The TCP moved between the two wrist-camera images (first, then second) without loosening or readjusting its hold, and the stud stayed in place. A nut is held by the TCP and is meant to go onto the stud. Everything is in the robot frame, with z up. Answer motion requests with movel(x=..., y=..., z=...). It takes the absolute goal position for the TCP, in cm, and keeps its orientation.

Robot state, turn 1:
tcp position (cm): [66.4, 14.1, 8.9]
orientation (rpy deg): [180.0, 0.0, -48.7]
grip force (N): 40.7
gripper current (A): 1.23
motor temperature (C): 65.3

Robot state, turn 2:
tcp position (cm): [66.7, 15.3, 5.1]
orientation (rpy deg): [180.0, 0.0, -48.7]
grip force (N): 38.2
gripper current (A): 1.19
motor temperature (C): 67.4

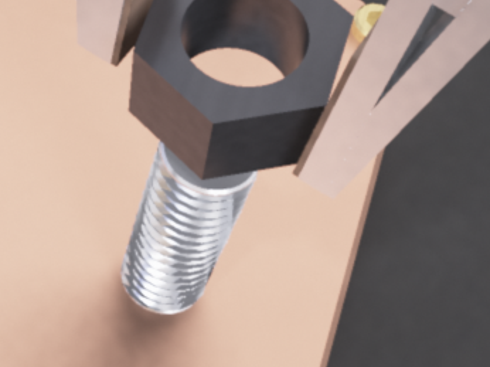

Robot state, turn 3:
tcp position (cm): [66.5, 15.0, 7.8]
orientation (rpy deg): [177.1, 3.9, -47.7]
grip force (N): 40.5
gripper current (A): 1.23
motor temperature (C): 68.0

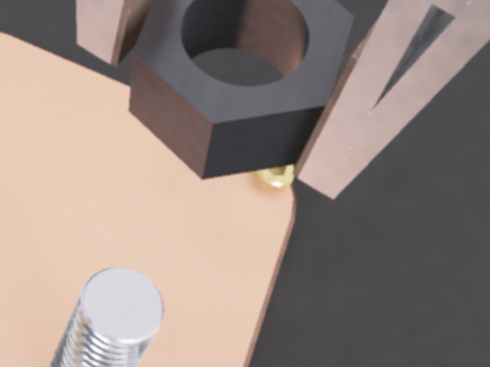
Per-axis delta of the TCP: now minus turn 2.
[-0.2, -0.3, 2.7]

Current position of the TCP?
[66.5, 15.0, 7.8]
